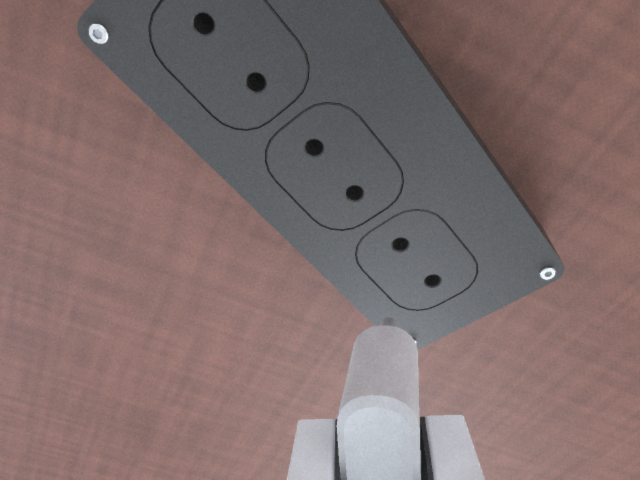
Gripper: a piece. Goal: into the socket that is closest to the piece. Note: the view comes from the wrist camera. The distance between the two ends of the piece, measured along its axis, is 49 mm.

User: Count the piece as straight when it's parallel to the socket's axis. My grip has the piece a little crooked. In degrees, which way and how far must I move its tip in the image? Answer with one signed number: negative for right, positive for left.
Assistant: 4°
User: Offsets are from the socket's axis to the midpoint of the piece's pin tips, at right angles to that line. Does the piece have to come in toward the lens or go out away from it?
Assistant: in
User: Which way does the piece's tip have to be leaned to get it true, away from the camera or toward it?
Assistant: Toward
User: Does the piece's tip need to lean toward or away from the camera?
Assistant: It needs to lean toward the camera.
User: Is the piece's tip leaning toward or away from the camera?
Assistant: It's leaning away from the camera.
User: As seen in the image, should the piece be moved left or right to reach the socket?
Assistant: Right
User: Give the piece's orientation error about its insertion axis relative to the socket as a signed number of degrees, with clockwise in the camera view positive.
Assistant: 34°
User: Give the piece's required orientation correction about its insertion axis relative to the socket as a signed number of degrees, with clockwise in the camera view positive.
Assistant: -34°
